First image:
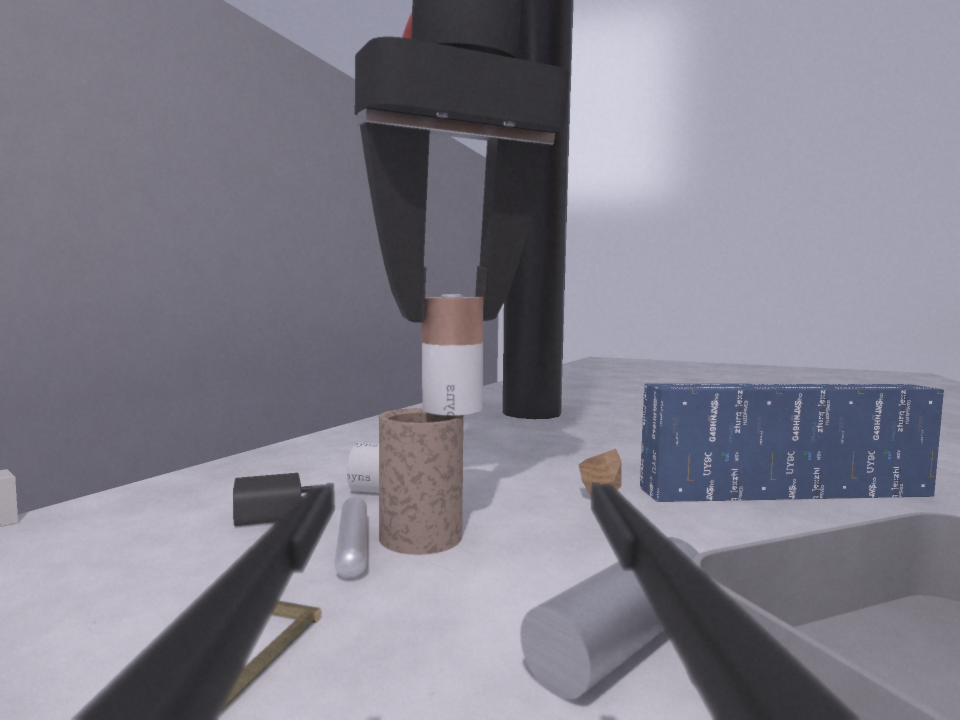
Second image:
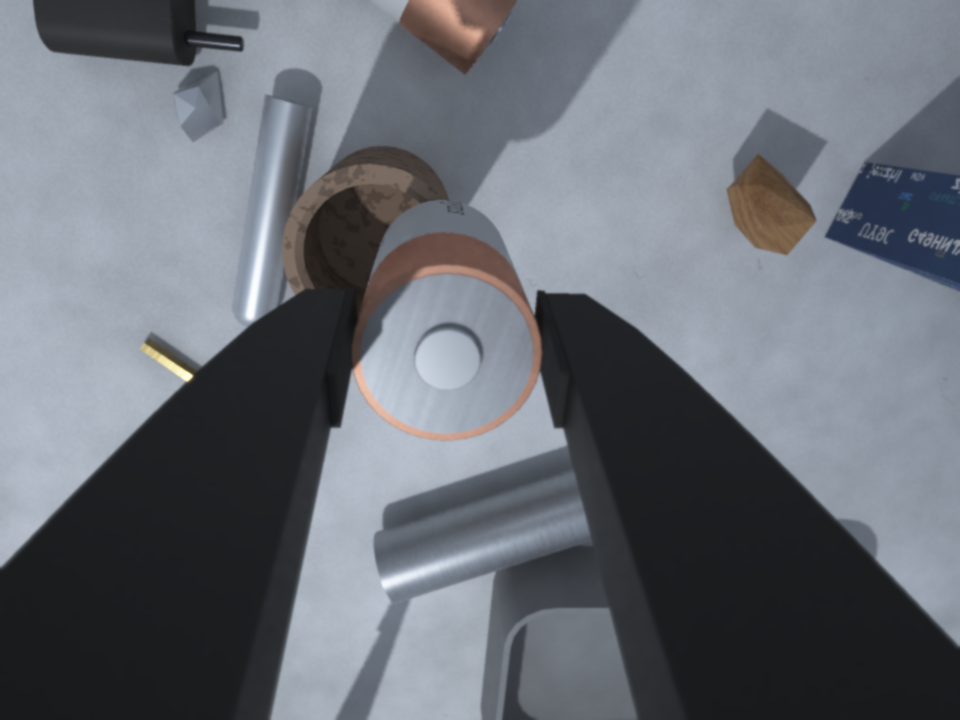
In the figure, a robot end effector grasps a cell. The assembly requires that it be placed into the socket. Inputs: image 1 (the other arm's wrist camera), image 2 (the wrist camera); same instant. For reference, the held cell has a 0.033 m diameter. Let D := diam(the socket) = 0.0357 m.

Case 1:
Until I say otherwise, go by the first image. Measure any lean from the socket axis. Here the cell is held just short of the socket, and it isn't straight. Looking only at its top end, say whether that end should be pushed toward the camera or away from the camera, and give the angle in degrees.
Away from the camera, 2°

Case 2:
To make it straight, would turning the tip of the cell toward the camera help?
Yes

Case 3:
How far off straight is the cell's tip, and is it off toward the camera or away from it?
2°, away from the camera

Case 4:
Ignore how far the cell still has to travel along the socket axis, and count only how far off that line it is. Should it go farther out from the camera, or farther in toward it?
Farther in toward the camera, 4.8 mm.

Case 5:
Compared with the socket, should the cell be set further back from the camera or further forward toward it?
Further forward

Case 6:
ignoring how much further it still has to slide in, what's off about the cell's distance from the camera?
it's too far

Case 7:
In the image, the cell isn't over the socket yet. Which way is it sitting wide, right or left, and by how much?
Right, 16.9 mm
